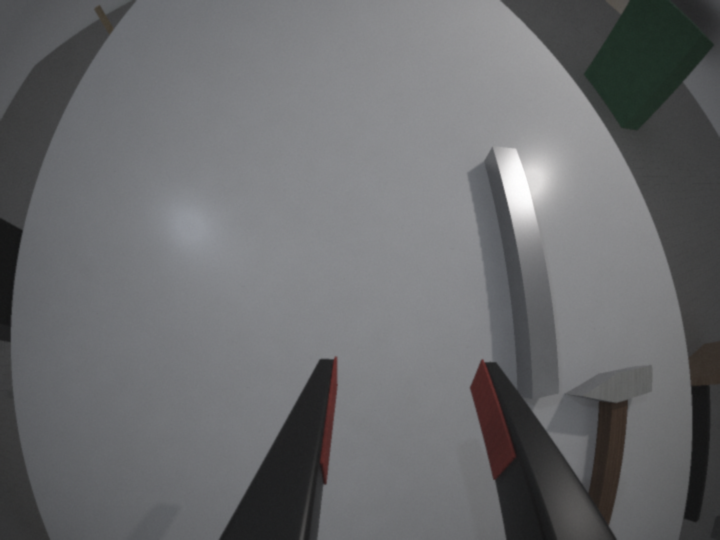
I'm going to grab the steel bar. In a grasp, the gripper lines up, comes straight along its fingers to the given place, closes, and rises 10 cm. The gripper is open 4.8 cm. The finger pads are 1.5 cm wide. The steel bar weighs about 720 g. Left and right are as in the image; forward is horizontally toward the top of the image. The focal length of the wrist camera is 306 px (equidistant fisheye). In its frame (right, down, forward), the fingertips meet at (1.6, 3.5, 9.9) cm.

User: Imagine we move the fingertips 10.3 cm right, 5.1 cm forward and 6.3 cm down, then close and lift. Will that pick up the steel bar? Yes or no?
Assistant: No
